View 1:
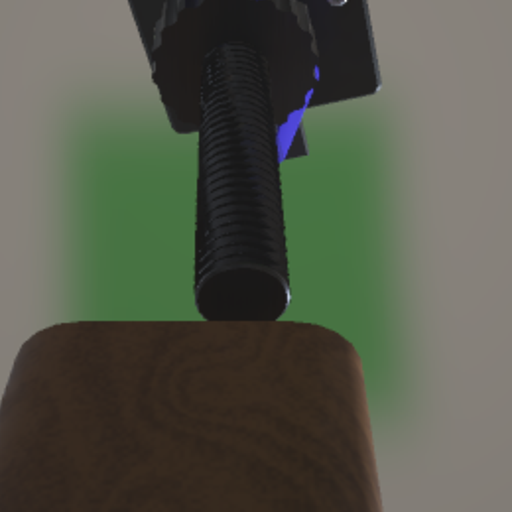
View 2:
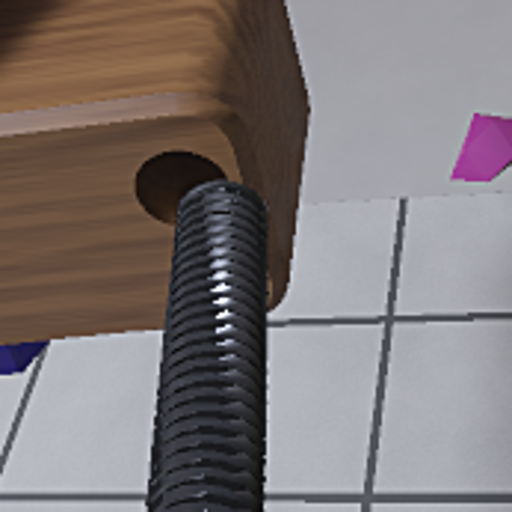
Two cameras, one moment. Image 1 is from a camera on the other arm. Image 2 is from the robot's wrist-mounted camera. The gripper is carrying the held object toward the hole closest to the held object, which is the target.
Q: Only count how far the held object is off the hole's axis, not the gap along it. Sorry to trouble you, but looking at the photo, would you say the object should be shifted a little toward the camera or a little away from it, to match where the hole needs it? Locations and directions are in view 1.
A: away
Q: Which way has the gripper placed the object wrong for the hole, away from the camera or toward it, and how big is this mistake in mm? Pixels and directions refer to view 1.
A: Toward the camera, 6.3 mm.
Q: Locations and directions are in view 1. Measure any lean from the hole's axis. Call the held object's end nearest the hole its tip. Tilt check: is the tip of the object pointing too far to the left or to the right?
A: right
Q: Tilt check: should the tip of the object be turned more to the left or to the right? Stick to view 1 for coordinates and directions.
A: left
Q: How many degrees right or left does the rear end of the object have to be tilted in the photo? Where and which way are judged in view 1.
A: 2° right.
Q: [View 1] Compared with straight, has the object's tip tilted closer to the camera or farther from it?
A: Farther from the camera.
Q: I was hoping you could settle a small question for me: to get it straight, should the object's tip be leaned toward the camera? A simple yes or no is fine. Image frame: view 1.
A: Yes
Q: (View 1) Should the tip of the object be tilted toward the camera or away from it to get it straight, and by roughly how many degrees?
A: Toward the camera, 5°
